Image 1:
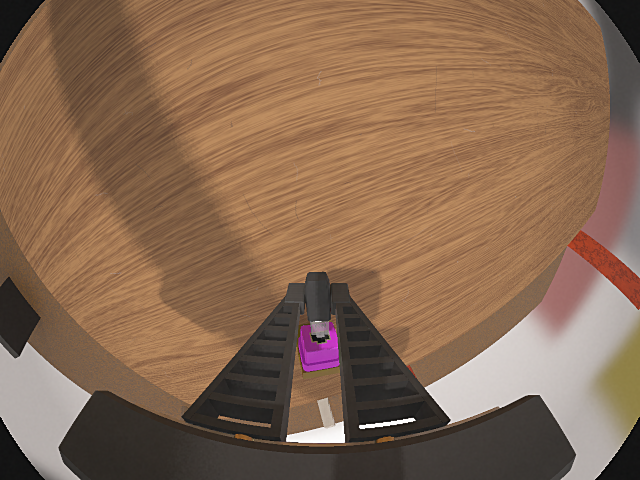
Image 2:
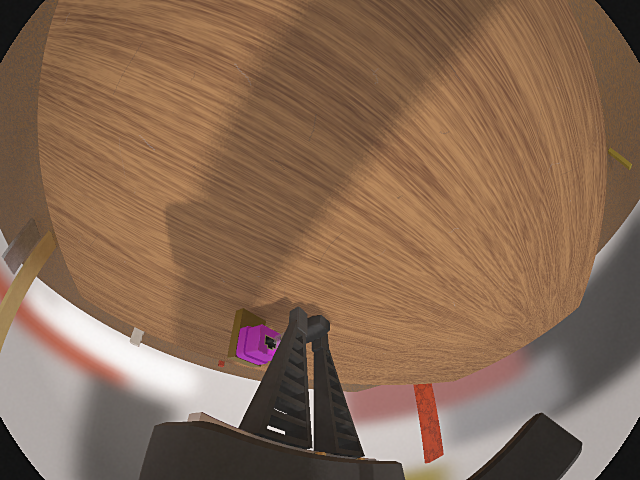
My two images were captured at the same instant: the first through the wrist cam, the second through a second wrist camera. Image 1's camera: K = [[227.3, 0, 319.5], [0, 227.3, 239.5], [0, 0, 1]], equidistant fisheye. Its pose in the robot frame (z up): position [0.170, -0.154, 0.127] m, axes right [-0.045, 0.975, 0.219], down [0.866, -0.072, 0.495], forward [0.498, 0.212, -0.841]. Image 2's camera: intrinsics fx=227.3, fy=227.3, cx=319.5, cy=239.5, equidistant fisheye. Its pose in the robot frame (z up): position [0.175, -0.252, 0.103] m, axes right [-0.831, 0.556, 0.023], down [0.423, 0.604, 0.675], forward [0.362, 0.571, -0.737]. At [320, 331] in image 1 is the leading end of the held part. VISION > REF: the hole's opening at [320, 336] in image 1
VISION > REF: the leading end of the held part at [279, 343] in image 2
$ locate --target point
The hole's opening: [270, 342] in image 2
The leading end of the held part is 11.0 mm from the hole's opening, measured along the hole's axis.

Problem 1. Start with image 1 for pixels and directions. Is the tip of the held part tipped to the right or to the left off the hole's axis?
Right
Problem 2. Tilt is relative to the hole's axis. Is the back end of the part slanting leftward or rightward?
It slants leftward.
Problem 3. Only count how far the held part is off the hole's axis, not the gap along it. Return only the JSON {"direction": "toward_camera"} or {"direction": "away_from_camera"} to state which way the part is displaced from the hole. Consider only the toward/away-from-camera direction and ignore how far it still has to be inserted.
{"direction": "toward_camera"}
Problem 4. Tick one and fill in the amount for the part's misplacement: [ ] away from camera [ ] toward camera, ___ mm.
Toward camera, 3.8 mm
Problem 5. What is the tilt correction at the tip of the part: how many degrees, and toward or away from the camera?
5° away from the camera
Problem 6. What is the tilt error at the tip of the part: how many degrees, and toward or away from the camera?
5° toward the camera
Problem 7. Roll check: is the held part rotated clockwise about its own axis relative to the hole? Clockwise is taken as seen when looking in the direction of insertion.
Yes
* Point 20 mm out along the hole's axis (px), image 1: [321, 318]
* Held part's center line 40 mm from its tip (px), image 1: [317, 283]
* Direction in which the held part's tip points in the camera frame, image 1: [0.05, 0.91, 0.42]
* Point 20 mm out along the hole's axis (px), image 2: [289, 337]
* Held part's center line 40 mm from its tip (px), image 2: [319, 325]
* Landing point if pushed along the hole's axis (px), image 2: [269, 345]
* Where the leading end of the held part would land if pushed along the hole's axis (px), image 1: [319, 340]
